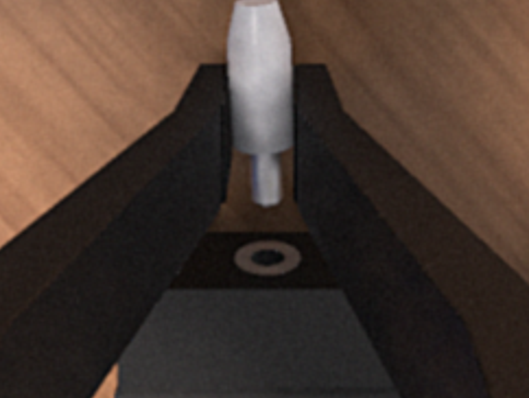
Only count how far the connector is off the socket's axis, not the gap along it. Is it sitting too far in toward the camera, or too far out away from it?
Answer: Too far out away from it
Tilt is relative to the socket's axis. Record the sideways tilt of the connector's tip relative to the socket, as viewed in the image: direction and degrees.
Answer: Right, 2.9°
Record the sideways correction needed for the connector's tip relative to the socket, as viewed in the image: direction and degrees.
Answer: Left, 2.9°
